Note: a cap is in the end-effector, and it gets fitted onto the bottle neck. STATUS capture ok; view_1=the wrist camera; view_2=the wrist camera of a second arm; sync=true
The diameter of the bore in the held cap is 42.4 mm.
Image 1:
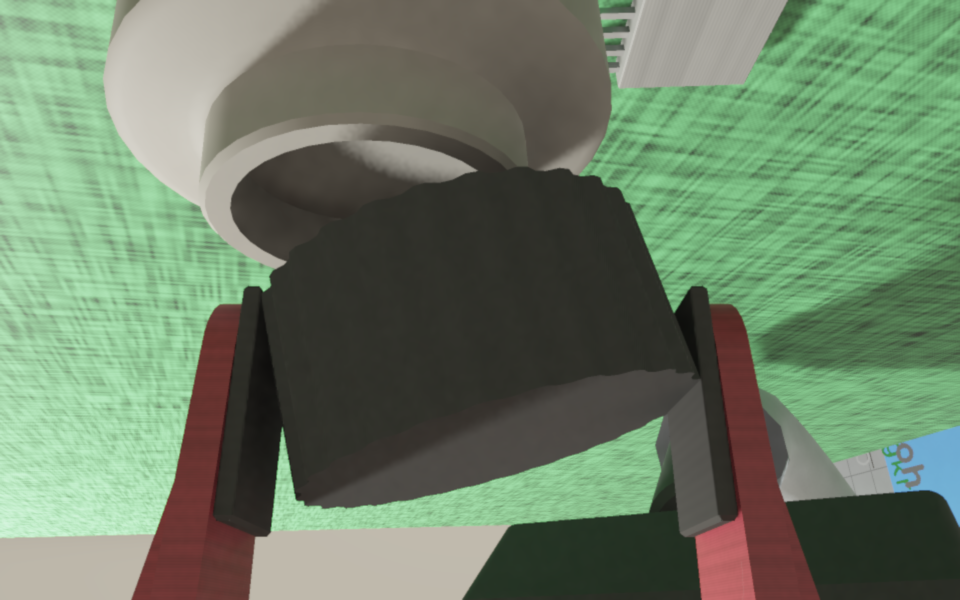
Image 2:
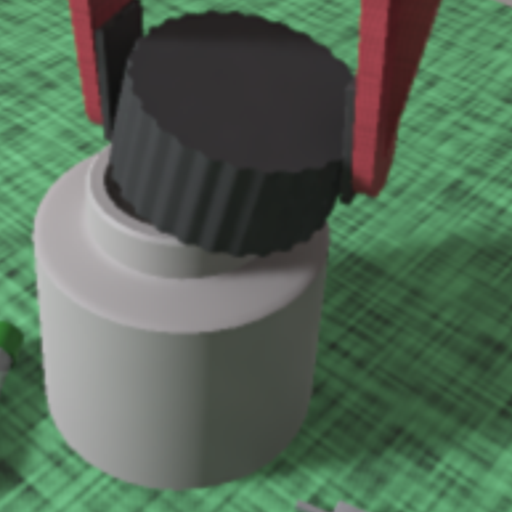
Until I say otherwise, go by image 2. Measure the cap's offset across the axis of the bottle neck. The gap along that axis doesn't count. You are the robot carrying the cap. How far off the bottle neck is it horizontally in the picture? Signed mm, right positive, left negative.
+8 mm
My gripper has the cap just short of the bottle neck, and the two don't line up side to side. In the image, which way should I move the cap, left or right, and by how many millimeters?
Left, 8 mm
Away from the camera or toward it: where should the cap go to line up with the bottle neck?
Away from it
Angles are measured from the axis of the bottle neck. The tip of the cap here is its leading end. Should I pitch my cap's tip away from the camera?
No.
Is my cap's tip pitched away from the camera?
Yes.
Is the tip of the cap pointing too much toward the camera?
No
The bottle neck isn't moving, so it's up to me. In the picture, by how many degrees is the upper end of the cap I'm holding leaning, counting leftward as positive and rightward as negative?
-11°
